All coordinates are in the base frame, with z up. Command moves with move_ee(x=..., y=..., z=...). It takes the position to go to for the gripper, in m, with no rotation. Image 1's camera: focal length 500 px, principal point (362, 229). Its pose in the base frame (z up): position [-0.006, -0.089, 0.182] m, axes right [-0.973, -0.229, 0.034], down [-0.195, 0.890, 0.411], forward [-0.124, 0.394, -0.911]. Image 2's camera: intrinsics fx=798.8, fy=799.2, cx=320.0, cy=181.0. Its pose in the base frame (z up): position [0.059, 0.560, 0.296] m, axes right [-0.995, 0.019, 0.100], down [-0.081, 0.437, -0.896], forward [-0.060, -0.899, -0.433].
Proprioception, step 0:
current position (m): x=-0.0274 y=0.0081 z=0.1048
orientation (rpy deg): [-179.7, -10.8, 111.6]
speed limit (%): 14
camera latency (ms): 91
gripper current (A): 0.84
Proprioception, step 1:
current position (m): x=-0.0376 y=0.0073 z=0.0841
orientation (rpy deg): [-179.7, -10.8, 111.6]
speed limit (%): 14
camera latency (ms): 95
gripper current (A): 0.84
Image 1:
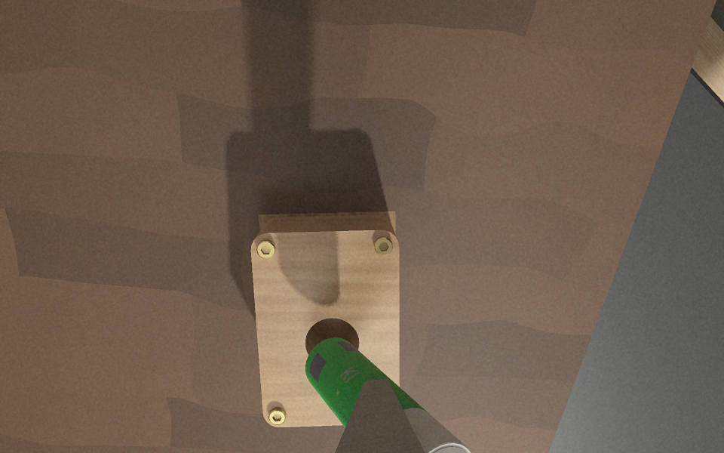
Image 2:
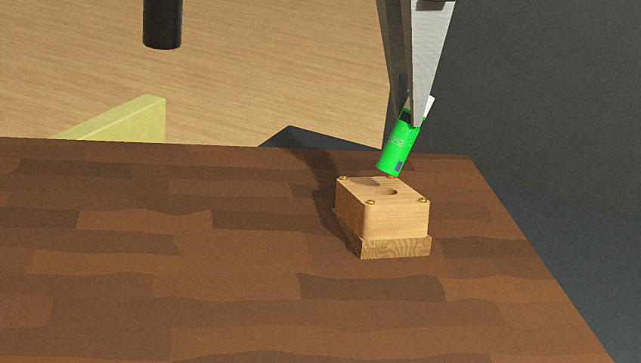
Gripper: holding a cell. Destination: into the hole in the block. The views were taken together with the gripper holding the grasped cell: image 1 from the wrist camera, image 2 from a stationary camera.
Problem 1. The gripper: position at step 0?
x=-0.0274 y=0.0081 z=0.1048
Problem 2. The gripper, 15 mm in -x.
move_ee(x=-0.0526, y=0.0073, z=0.0841)
